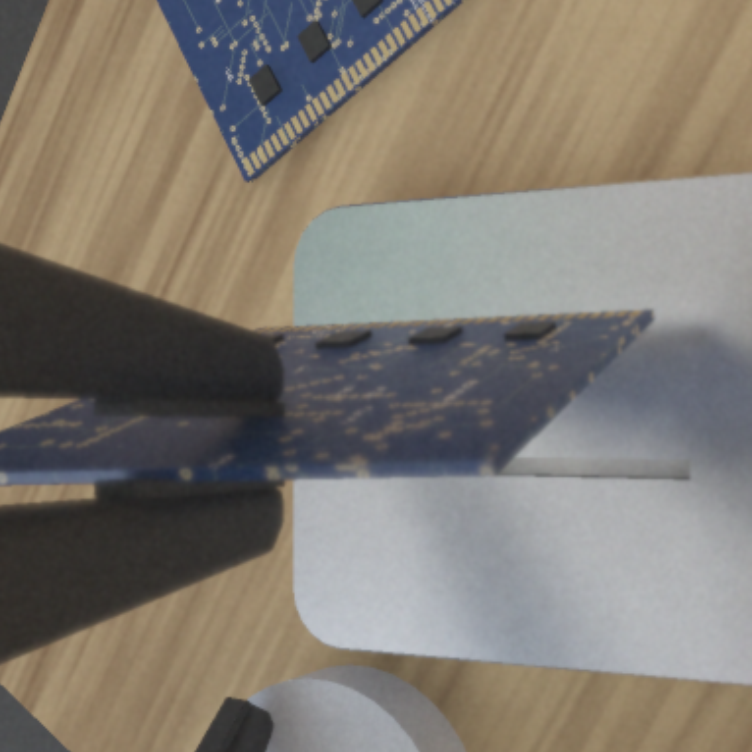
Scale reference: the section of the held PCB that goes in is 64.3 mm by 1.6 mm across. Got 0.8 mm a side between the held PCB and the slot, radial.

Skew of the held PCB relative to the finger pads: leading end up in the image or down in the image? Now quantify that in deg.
up, 19.1 degrees
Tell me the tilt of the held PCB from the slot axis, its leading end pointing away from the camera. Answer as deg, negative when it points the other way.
10.9
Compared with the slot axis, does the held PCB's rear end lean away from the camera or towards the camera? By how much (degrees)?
towards, 10.9 degrees
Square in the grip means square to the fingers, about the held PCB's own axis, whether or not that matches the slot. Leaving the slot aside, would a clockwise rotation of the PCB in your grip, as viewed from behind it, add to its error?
No
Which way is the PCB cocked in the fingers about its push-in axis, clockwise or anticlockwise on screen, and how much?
anticlockwise, 1.7°
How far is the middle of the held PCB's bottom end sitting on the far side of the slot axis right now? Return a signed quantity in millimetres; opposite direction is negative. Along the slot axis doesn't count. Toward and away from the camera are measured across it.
0.8
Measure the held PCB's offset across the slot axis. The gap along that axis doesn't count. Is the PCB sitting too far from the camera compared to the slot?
Yes
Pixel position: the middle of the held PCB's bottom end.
[451, 323]
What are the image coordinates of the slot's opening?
[509, 466]
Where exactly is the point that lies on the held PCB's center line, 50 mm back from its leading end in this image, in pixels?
[250, 434]
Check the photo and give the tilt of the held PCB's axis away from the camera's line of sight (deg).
28.7 degrees
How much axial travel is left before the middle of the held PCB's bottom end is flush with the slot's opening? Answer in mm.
15.8 mm
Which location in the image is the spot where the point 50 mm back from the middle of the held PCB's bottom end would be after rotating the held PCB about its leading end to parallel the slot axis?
[162, 281]
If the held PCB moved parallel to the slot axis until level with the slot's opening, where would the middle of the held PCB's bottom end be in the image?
[509, 331]
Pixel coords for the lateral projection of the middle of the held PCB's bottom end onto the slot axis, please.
[451, 471]
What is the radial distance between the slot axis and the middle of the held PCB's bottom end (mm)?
22.7 mm
